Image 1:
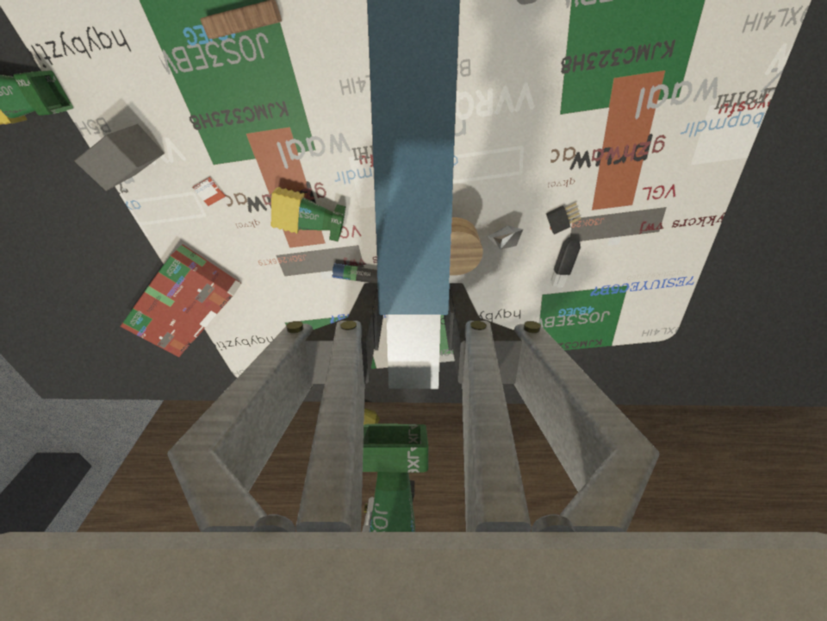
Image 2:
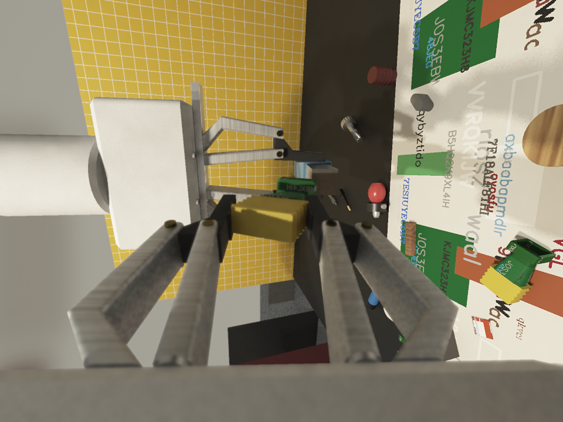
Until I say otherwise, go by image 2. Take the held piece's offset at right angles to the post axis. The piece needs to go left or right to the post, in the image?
Right
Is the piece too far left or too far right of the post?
left
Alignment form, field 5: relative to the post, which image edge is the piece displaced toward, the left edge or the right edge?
Left edge
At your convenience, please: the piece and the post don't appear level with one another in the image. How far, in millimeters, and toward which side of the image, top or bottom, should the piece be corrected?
Toward the top, 7 mm
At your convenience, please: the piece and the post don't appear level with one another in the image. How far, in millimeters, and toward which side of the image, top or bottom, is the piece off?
Toward the bottom, 7 mm
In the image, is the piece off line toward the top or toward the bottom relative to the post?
Toward the bottom
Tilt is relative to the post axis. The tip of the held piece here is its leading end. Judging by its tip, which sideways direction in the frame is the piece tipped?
Right
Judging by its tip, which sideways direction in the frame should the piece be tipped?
Left
